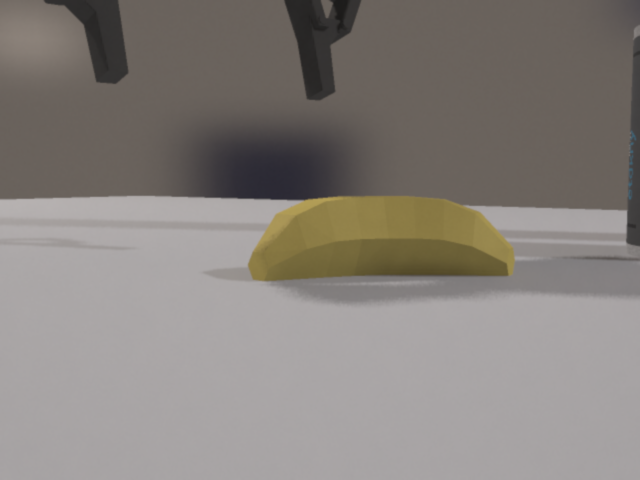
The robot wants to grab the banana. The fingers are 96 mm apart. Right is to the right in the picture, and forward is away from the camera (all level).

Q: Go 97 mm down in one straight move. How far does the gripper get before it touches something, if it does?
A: About 76 mm
